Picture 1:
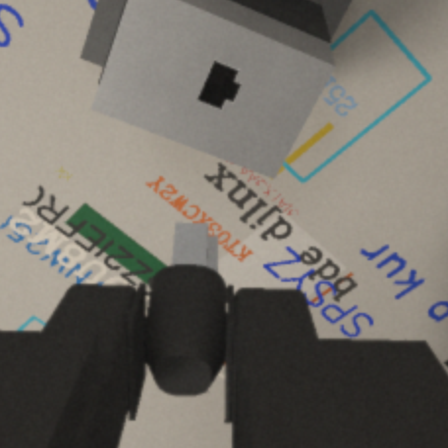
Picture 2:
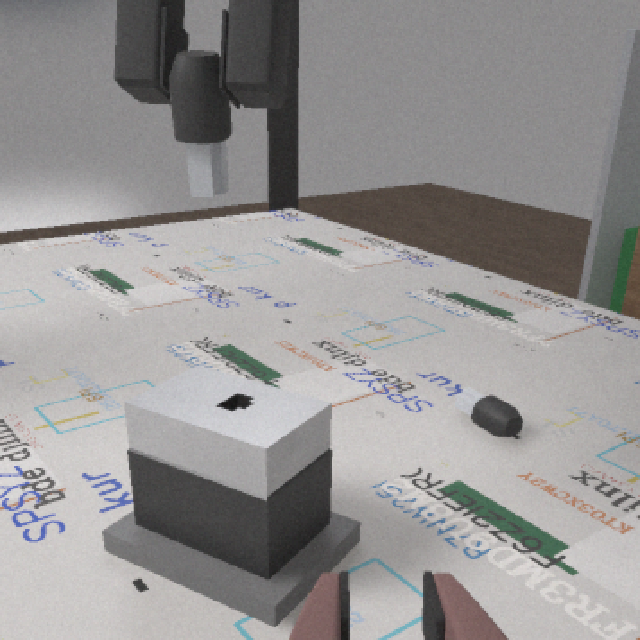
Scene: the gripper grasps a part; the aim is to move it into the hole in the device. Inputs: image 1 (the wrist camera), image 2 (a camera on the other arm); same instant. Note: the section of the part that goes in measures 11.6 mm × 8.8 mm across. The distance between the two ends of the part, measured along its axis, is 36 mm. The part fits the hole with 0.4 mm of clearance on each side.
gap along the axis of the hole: 68.8 mm
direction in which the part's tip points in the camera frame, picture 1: [0.03, -0.71, 0.70]
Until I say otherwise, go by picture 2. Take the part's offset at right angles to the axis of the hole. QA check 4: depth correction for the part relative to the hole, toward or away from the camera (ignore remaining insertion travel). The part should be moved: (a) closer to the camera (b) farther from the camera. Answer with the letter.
b
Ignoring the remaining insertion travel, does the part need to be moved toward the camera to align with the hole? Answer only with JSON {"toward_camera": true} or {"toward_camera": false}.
{"toward_camera": false}
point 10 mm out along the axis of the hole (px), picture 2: (234, 374)
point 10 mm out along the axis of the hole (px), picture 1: (217, 101)
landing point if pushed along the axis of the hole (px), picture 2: (218, 407)
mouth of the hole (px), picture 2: (235, 401)
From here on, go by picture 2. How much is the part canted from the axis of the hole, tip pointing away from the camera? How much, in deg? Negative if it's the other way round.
5
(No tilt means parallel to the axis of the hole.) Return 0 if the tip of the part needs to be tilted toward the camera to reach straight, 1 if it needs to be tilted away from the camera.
0
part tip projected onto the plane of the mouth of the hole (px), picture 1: (202, 102)
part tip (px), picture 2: (208, 192)
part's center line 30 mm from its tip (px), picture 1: (184, 351)
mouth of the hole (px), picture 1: (217, 85)
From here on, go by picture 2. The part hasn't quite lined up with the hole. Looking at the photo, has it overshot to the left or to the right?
It has overshot to the left.
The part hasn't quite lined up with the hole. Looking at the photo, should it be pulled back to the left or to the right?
It should be pulled back to the right.
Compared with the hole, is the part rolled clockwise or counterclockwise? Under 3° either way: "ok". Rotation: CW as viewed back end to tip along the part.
counterclockwise
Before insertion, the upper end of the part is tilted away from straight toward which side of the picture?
Left
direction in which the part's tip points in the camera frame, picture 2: [-0.01, 0.84, 0.54]
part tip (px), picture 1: (192, 243)
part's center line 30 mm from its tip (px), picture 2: (199, 78)
